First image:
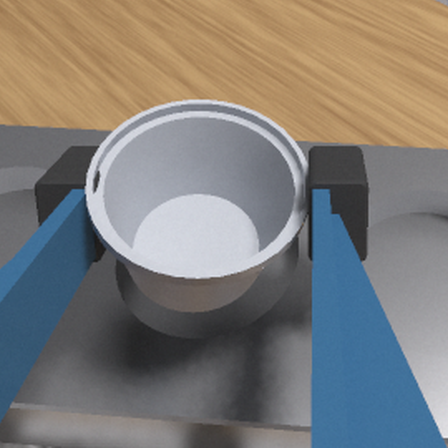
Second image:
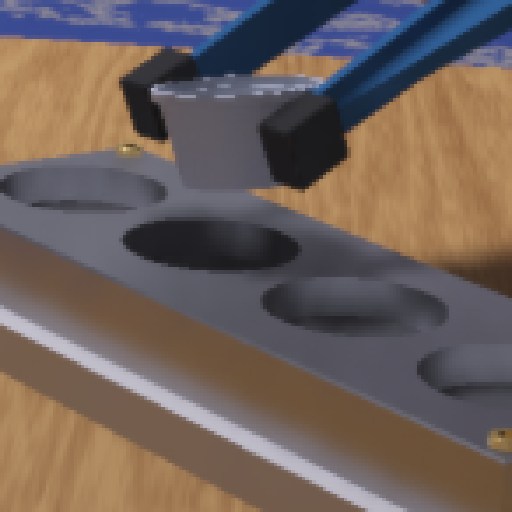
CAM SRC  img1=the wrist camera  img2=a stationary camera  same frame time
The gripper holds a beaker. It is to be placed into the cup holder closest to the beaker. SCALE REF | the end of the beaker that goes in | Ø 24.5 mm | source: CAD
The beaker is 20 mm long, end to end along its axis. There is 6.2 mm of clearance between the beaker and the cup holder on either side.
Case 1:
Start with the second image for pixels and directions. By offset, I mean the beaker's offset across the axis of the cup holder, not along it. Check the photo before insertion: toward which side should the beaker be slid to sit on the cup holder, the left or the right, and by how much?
The left, 6 mm

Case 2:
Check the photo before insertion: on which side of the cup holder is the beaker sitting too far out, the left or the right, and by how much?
The right, 6 mm

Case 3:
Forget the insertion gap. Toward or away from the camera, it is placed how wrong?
Too far away from the camera

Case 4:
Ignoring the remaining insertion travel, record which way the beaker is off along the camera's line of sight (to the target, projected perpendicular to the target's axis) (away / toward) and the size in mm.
Away, 5 mm

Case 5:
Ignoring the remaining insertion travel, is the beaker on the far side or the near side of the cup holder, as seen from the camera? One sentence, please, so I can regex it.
It is on the far side.

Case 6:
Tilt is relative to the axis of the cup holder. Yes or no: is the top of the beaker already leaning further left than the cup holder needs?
yes

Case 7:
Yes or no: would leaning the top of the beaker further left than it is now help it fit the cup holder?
no

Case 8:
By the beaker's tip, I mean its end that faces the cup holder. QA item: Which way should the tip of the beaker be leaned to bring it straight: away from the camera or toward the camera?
The tip should be leaned 7° away from the camera.

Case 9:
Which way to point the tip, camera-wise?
Away from the camera.

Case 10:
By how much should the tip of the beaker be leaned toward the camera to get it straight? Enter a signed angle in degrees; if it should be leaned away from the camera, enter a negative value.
-7°
